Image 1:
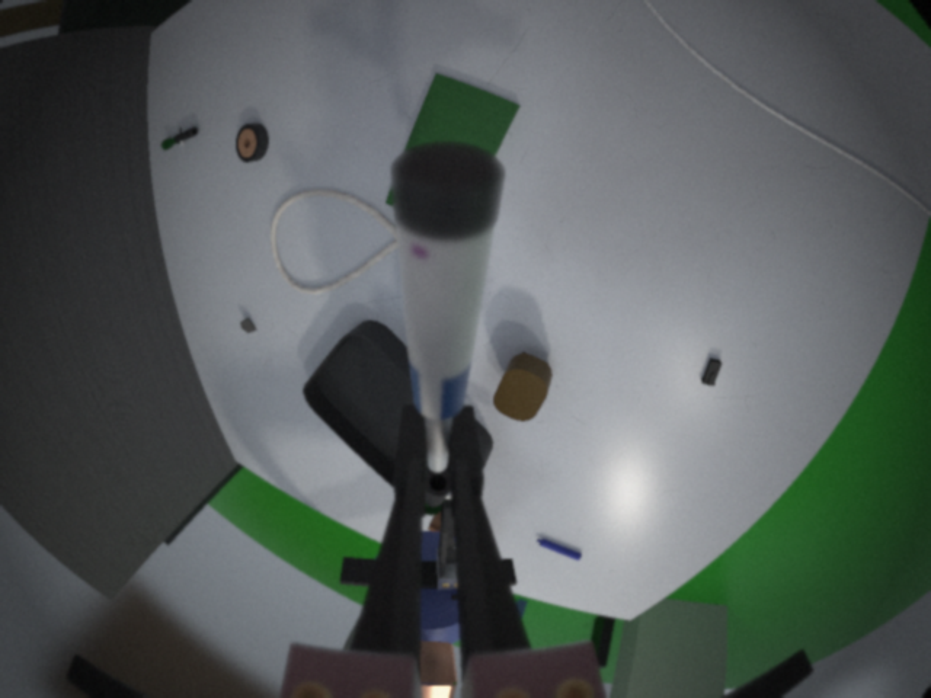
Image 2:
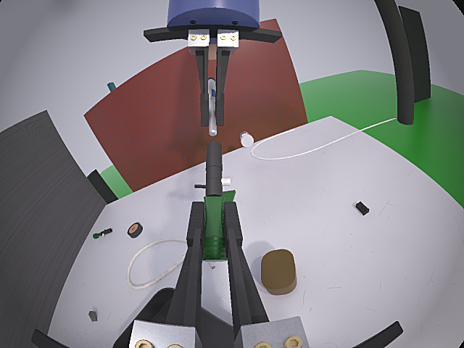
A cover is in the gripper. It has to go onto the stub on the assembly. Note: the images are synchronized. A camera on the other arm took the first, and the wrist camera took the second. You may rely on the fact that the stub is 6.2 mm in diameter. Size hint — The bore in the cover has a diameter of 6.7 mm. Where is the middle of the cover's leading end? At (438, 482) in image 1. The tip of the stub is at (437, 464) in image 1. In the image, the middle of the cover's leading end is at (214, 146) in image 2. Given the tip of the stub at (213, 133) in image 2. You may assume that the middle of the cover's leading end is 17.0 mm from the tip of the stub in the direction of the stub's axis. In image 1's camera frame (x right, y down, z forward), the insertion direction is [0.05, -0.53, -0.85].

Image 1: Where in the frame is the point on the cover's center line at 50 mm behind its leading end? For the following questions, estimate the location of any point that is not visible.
(432, 498)

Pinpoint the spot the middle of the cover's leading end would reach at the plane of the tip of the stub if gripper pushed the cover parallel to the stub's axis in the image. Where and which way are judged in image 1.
(438, 472)

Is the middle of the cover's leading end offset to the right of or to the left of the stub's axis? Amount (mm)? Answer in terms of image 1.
Right, 0.4 mm

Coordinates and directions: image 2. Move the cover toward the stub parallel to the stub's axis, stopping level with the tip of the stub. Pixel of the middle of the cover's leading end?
(213, 131)

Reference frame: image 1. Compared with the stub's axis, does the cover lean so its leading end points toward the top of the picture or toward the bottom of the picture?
Down

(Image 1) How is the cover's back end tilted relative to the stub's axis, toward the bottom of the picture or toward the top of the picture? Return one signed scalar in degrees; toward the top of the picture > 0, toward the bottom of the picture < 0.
3

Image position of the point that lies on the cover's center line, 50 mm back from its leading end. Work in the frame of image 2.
(214, 210)

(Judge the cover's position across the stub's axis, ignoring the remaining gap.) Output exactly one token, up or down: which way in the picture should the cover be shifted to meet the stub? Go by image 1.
up

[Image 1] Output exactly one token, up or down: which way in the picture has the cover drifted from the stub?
down

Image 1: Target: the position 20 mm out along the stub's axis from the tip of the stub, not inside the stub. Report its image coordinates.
(437, 477)

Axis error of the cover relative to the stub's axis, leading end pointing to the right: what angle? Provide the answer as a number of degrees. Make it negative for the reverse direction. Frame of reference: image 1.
3

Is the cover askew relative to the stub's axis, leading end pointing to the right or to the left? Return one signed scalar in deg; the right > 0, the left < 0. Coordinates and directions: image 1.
3

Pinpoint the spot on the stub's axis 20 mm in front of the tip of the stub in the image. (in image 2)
(213, 151)

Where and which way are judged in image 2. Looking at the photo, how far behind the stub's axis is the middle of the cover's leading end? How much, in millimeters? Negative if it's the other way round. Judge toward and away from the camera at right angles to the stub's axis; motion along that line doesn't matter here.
-2.9

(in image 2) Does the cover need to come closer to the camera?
No.
